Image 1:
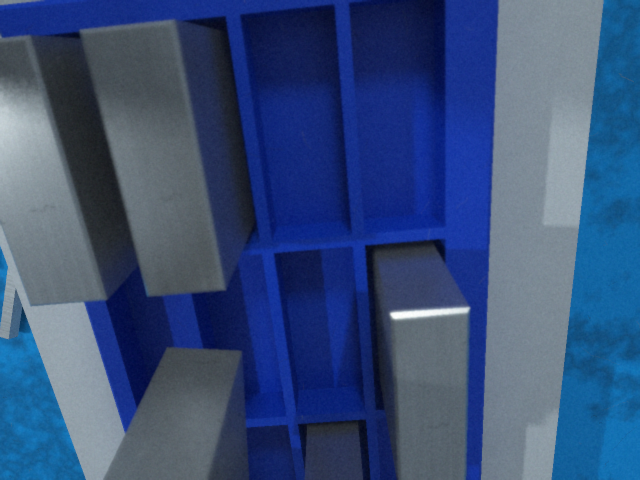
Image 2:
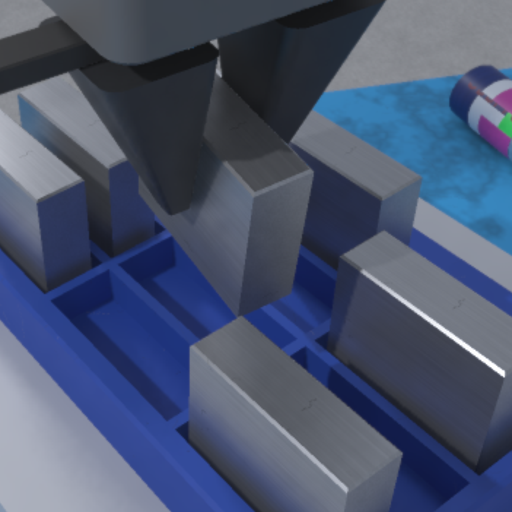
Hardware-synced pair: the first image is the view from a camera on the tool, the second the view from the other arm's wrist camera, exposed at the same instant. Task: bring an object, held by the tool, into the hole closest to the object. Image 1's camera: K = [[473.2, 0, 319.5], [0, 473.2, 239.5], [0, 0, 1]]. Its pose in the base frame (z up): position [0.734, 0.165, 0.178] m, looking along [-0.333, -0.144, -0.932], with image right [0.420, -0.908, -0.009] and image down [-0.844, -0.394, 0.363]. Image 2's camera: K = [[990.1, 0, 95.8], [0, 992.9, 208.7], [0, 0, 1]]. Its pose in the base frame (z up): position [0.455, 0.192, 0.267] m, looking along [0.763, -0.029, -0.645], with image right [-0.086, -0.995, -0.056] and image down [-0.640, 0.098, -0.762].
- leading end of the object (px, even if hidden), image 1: (213, 427)
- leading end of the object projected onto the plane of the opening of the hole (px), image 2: (209, 313)

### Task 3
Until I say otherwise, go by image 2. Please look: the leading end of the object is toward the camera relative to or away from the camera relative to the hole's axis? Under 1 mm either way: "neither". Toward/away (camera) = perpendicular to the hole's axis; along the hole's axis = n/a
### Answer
toward

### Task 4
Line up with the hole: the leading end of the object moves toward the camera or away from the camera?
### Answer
away
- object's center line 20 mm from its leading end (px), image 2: (215, 189)
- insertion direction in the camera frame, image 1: [0.01, -0.36, 0.93]
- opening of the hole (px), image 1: (238, 343)
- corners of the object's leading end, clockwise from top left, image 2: (141, 195), (186, 177), (286, 294), (238, 317)
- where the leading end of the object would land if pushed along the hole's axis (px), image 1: (233, 359)
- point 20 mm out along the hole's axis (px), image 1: (225, 389)

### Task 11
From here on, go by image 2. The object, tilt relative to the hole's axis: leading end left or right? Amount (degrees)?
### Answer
left, 2°

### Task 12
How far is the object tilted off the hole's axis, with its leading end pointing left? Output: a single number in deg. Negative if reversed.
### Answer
2

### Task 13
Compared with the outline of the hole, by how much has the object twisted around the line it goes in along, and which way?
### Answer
Clockwise, 7°.

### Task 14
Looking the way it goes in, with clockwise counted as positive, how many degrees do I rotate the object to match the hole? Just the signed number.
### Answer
-7
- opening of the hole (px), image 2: (203, 299)
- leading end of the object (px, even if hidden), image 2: (210, 242)

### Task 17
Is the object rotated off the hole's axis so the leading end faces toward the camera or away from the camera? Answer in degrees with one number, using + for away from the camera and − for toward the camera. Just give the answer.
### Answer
6

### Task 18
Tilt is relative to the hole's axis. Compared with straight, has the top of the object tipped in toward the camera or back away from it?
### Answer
It has tipped 6 degrees in toward the camera.
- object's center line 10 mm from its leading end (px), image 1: (202, 464)
